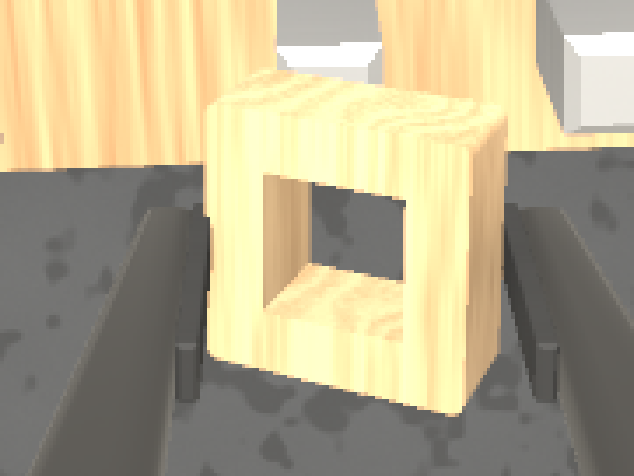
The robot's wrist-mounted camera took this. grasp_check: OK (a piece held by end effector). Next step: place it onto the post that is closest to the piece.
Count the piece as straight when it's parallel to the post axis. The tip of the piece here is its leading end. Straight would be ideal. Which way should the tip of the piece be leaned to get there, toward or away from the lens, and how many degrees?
Toward the lens, 4°
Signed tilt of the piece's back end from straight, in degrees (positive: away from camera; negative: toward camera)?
-4°
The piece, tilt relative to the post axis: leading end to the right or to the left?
right
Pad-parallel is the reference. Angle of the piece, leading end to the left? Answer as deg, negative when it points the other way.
-24
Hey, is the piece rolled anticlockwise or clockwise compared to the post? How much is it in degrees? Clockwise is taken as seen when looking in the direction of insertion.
2 degrees clockwise
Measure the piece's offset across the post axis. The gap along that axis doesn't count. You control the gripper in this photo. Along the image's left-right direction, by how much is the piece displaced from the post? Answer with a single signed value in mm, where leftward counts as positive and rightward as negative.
-4 mm
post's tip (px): (331, 101)
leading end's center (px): (375, 210)
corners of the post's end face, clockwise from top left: (291, 67), (368, 64), (370, 134), (295, 137)
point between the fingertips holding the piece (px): (355, 226)
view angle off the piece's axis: 32 degrees
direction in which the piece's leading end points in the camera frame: [0.41, -0.20, 0.89]
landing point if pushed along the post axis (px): (364, 108)
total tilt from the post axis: 24 degrees
